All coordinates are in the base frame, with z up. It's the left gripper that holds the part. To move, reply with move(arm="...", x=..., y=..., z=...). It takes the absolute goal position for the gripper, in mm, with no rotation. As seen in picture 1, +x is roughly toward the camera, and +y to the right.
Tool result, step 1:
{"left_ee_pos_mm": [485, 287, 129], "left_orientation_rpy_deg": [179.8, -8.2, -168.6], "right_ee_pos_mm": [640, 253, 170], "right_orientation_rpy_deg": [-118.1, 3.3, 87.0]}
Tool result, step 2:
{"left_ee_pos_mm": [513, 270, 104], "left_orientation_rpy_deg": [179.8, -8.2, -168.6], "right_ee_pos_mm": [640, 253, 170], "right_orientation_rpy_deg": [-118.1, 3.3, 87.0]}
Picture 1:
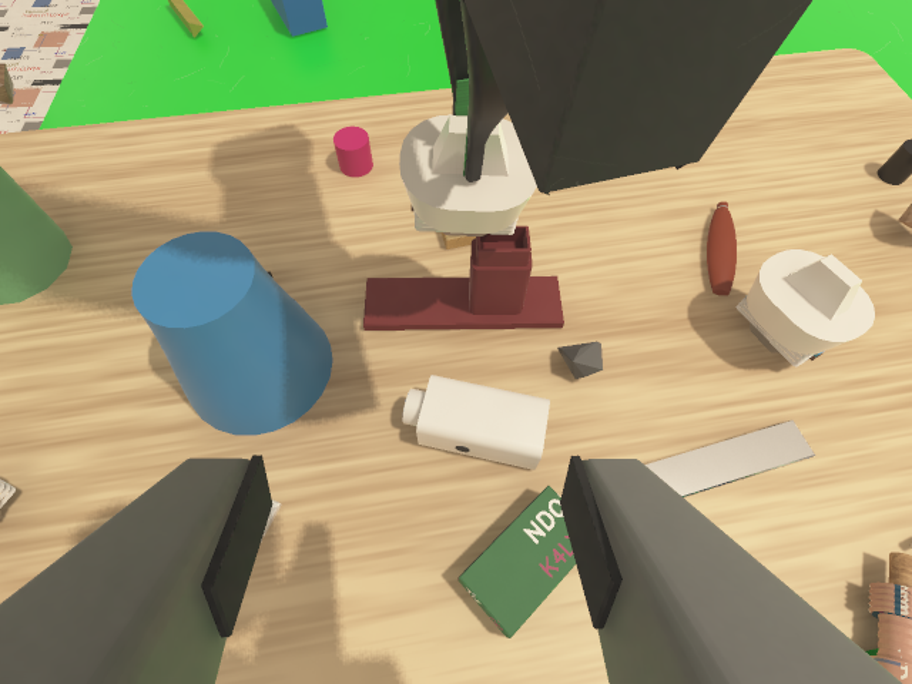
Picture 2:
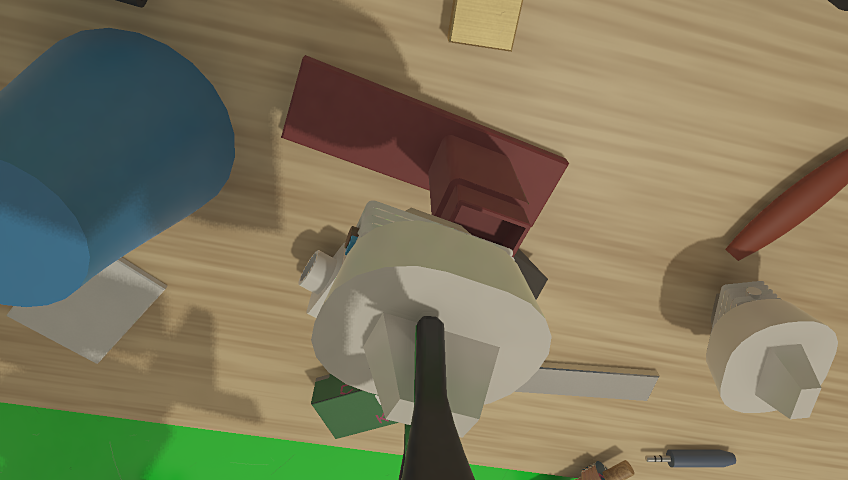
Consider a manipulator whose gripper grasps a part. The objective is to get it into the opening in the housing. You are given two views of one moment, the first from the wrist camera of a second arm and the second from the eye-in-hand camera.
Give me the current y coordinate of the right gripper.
253
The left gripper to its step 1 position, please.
move(arm="left", x=485, y=287, z=129)
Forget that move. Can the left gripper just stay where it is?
move(arm="left", x=513, y=270, z=104)
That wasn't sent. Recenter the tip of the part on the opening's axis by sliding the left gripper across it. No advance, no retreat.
move(arm="left", x=514, y=288, z=104)
